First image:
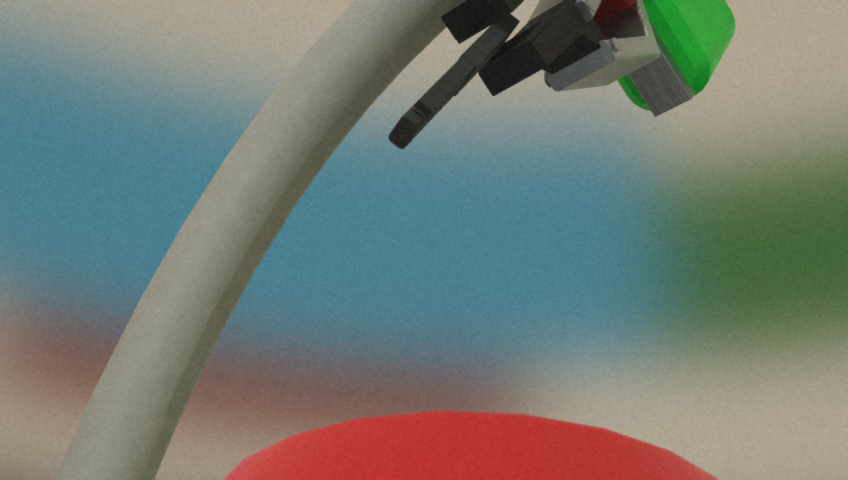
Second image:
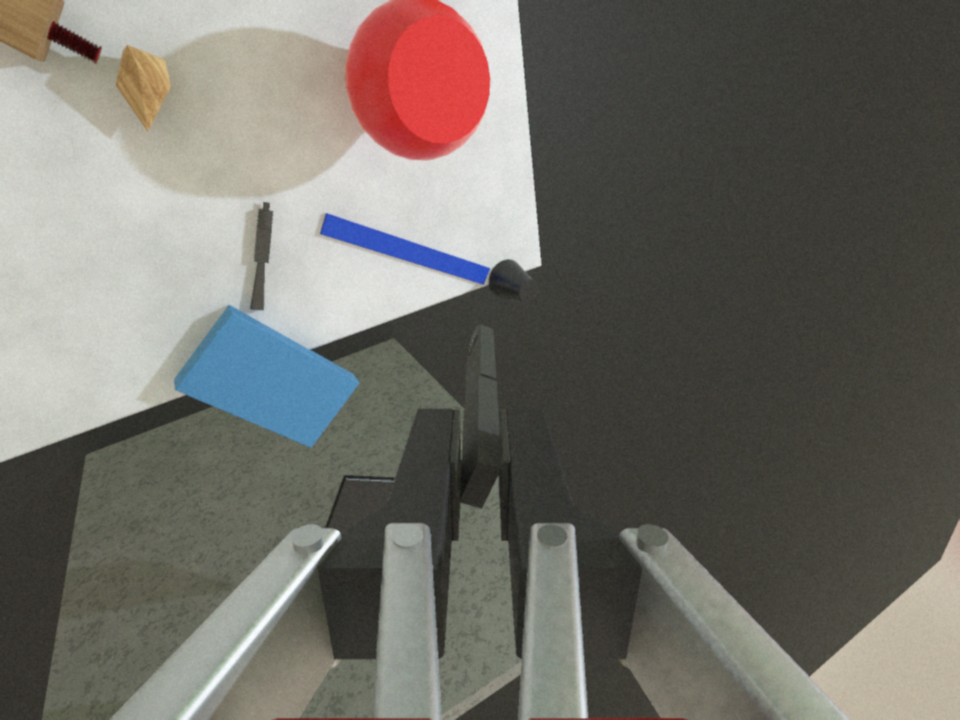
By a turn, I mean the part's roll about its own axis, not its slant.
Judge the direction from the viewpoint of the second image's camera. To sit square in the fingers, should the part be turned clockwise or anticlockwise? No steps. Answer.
Anticlockwise
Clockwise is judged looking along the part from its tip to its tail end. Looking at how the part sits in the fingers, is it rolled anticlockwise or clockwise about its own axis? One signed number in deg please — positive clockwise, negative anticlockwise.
-21
